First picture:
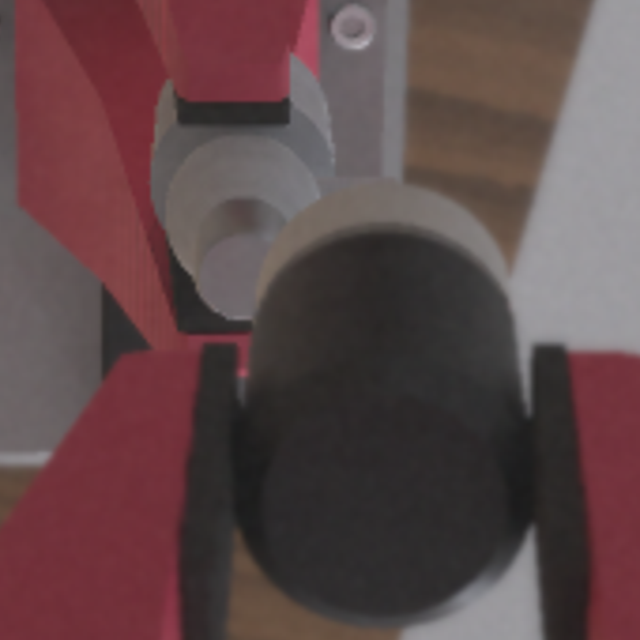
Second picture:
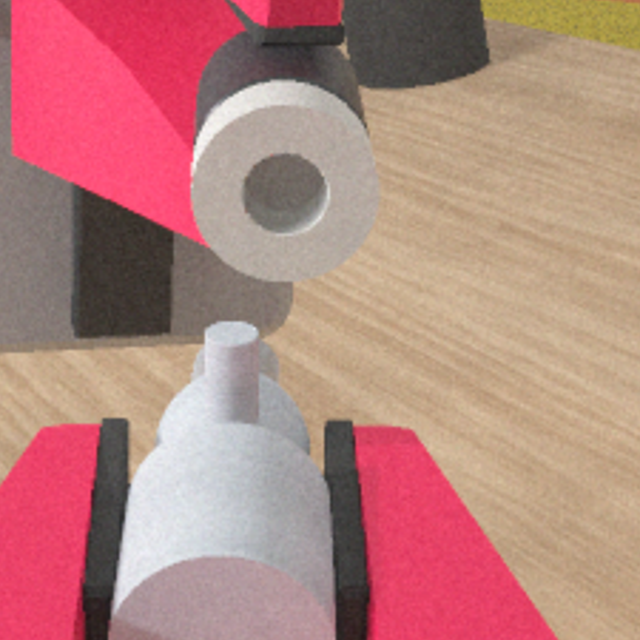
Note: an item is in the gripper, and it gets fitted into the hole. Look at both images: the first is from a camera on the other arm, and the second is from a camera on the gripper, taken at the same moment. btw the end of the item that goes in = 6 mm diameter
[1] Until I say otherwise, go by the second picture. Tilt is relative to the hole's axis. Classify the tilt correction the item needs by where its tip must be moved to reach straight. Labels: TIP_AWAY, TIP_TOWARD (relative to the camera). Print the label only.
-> TIP_AWAY
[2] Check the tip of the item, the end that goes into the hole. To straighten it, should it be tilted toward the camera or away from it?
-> Away from it
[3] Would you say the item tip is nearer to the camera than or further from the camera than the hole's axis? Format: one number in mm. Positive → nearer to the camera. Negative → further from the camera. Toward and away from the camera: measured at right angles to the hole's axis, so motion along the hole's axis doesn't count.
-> -7.9
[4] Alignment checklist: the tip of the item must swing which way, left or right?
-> left
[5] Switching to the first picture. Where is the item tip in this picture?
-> (244,276)
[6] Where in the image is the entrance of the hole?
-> (384,303)
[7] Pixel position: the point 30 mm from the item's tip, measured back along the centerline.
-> (242,129)
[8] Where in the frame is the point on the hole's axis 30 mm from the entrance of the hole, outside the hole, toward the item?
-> (384,127)
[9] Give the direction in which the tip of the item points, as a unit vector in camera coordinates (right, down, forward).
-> [0.06, 0.26, -0.96]
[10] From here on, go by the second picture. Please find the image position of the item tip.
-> (237,366)
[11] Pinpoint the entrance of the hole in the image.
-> (285,194)
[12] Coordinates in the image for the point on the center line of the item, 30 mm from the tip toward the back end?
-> (222,634)
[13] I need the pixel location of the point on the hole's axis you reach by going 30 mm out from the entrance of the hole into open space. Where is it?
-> (298,372)
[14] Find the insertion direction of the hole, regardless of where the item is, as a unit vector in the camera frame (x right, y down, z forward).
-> [0.00, -0.32, 0.95]
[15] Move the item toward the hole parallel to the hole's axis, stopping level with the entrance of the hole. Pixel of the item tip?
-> (236,297)
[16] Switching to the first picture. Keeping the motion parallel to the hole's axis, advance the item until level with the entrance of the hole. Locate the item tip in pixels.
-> (232,359)
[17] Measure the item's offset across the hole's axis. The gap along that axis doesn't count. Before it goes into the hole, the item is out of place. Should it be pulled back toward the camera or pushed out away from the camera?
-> Pulled back
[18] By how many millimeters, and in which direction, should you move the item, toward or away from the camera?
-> 3.9 mm toward the camera
